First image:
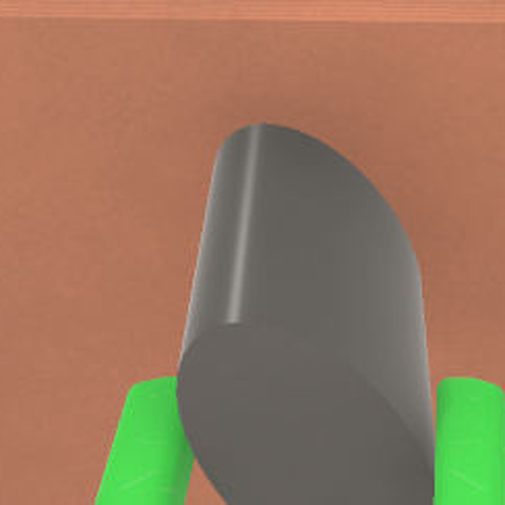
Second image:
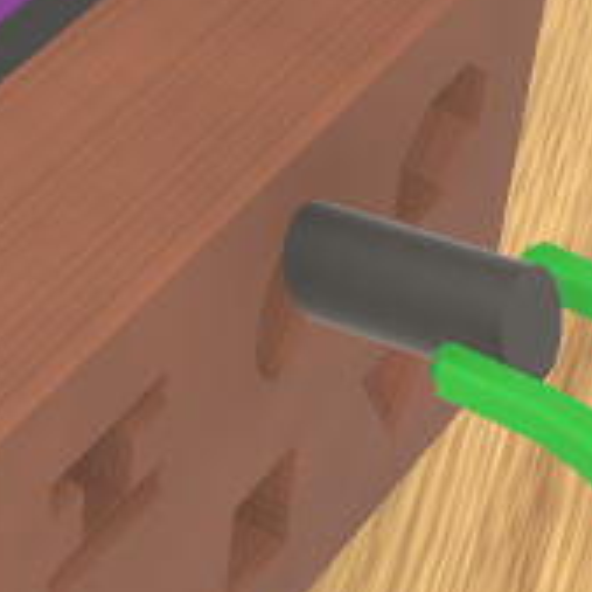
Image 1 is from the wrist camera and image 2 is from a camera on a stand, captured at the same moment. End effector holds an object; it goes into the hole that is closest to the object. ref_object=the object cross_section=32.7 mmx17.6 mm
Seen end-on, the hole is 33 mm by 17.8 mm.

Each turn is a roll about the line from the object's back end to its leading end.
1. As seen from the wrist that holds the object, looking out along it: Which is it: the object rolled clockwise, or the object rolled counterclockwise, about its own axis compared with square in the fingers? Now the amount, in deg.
counterclockwise, 32 deg
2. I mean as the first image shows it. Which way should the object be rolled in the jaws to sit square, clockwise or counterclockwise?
clockwise
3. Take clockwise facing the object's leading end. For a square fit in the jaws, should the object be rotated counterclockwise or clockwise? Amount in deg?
counterclockwise, 32 deg
